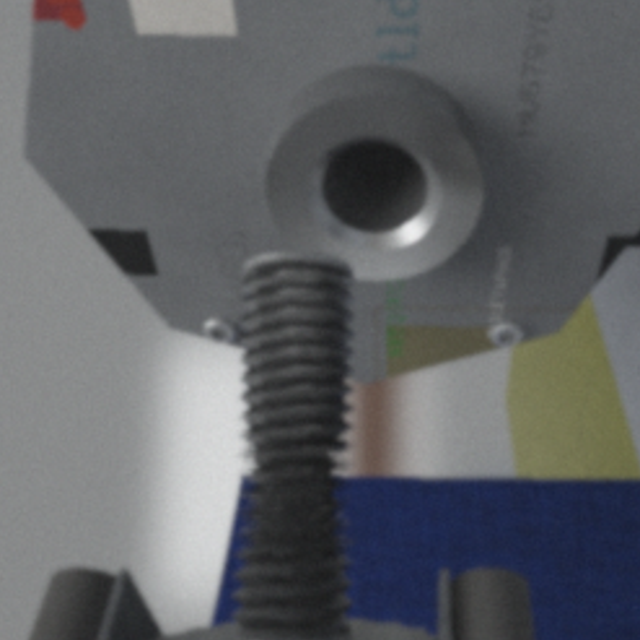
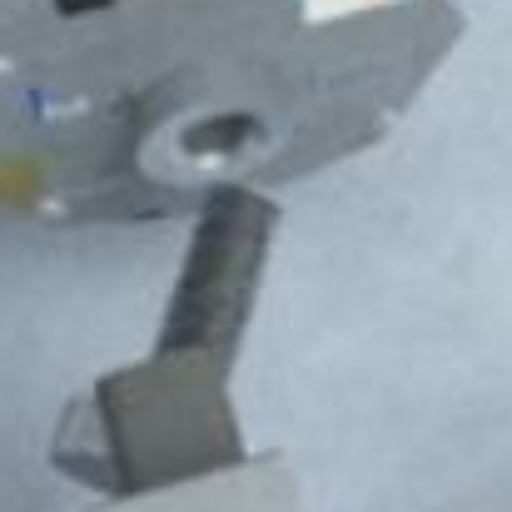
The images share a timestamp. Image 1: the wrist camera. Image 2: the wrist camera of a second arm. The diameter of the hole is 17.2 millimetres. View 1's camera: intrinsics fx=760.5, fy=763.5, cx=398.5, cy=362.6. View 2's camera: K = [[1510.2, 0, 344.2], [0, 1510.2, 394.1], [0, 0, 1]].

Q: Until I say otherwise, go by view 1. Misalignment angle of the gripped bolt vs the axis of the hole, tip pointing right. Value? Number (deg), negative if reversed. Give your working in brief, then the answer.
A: Tip at (299, 267)
30 mm back along its center line: (295, 484)
If it were straight, that would be at (273, 437)
The difference has a component of 21.8 px right
At about 8.16 px/mm, that's 21.8 / 8.16 = 2.7 mm
Its tail end leans asin(2.7 / 30) = 5° that way, so its tip points left
Answer: -5

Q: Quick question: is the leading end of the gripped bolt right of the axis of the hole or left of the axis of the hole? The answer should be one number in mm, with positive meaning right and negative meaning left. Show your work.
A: Tip at (299, 267), hole at (374, 197)
Gap along the axis ≈ 18.9 mm
Pushed straight in, it lands at (310, 190)
Its miss has a component of 64.0 px left
Scale that way ≈ 6.35 px/mm
Offset = 64.0 / 6.35 = 10.1 mm
Answer: -10.1

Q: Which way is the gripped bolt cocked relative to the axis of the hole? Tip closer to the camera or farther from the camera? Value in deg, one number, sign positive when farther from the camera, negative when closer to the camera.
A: -33
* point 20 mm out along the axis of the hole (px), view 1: (370, 279)
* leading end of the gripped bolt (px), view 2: (247, 198)
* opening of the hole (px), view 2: (219, 141)
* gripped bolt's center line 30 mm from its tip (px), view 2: (200, 337)
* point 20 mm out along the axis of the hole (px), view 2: (246, 227)
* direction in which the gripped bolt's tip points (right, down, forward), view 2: [0.28, -0.91, 0.30]
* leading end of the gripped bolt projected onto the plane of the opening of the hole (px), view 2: (221, 116)

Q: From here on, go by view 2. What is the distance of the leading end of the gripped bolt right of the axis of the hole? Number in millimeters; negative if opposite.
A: 2.0

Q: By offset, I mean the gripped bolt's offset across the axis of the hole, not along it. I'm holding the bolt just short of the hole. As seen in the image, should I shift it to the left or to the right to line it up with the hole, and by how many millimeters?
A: To the left, 2.0 mm
